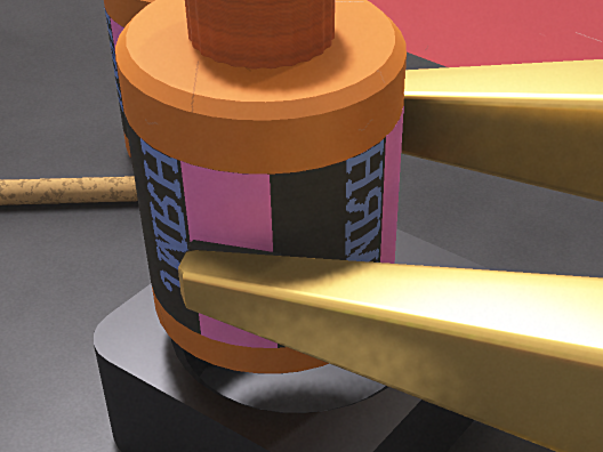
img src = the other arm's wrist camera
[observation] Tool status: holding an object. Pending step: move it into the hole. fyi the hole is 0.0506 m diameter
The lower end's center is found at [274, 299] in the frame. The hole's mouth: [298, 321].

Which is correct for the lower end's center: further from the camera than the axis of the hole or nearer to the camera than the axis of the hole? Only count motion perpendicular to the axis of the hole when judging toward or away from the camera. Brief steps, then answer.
Lower end at [274, 299], hole at [298, 321]
Gap along the axis ≈ 7.9 mm
Pushed straight in, it lands at [275, 327]
Its miss has a component of 5.2 px nearer to the camera
Scale that way ≈ 3.08 px/mm
Offset = 5.2 / 3.08 = 1.7 mm
Answer: nearer
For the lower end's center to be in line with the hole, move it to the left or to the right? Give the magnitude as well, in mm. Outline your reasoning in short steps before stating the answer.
Lower end at [274, 299], hole at [298, 321]
Gap along the axis ≈ 7.9 mm
Pushed straight in, it lands at [275, 327]
Its miss has a component of 22.7 px to the left
Scale that way ≈ 4.66 px/mm
Offset = 22.7 / 4.66 = 4.9 mm
Answer: right, 4.9 mm
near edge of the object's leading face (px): [276, 373]
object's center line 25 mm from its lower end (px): [270, 198]
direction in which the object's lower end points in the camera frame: [-0.04, 0.69, 0.72]
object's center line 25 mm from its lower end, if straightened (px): [271, 198]
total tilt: 0°
